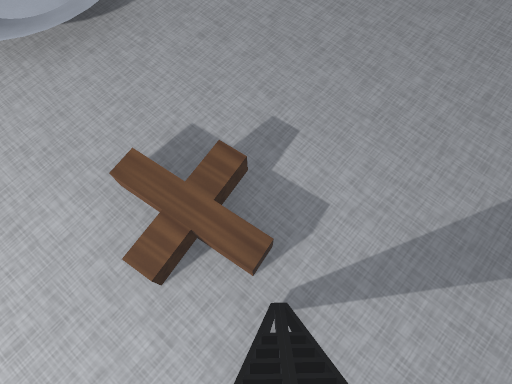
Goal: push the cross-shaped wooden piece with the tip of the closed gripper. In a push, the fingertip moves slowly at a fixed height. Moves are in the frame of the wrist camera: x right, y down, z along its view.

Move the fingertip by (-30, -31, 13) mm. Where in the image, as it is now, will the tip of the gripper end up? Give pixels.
(221, 243)

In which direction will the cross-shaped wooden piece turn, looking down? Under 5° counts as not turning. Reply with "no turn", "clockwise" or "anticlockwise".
no turn
